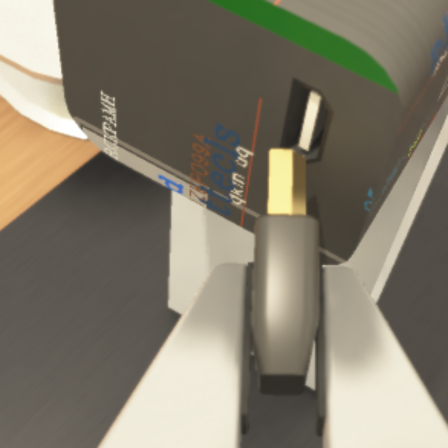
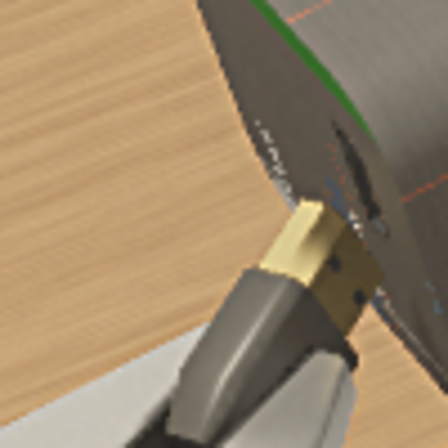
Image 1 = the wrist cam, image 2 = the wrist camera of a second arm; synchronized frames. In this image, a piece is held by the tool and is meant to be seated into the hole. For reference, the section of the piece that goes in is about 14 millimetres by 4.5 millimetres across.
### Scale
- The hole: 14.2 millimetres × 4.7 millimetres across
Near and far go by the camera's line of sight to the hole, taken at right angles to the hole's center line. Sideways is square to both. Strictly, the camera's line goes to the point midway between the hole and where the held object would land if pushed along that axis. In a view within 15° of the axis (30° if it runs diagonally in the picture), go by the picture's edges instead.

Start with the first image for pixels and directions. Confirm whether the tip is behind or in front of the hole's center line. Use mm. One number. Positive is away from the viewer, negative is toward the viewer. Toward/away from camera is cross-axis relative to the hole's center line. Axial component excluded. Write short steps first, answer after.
The first image: tip at [286, 172], hole at [306, 126]
The second image: tip at [350, 242], hole at [363, 185]
Let g be the gap along the axis, d the offset away from the first image's camera, and s the offset to the right in the first image
s ≈ 1.3 mm
In the first image it looks 6.3 mm out along the axis: 0.81 g + 0.58 d = 6.3
In the second image it looks 4.0 mm out along the axis: 0.98 g + 0.16 d - 0.1 s = 4.0
Solving: g = 3.2 mm, d = 6.4 mm
Answer: +6.4

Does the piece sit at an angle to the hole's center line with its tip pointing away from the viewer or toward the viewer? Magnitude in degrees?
Toward, 3 deg

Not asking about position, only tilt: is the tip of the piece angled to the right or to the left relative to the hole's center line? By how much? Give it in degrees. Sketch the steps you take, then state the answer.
Tip at [286, 172]
20 mm back along its center line: [283, 321]
If it were straight, that would be at [205, 289]
The difference has a component of 83.4 px to the right
At about 8.38 px/mm, that's 83.4 / 8.38 = 10.0 mm
Its back end leans asin(10.0 / 20) = 30° that way, so its tip points to the left
Answer: Left, 30 deg

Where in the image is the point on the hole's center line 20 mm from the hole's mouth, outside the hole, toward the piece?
[224, 243]

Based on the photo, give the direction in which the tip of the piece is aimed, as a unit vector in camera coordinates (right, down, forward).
[0.02, -0.91, 0.42]

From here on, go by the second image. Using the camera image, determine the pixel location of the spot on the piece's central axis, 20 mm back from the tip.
[248, 402]

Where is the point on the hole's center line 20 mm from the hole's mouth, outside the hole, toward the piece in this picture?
[183, 282]

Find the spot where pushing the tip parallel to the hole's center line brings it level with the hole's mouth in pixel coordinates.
[378, 227]

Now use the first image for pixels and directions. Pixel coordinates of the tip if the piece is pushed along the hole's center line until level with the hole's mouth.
[298, 155]
